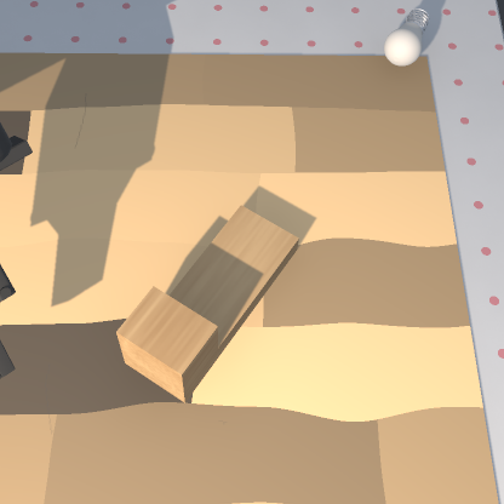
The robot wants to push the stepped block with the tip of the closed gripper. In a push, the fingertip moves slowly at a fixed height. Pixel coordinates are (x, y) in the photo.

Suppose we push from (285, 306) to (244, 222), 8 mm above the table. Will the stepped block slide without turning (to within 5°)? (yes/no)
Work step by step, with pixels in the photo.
In the photo, it goes mostly up.
The center of mass is at (198, 313). Projected to the push's height, it's at (199, 317).
The push's line passes right of the center of mass.
Pushing up, right of the center of mass, turns it counterclockwise.
Answer: no
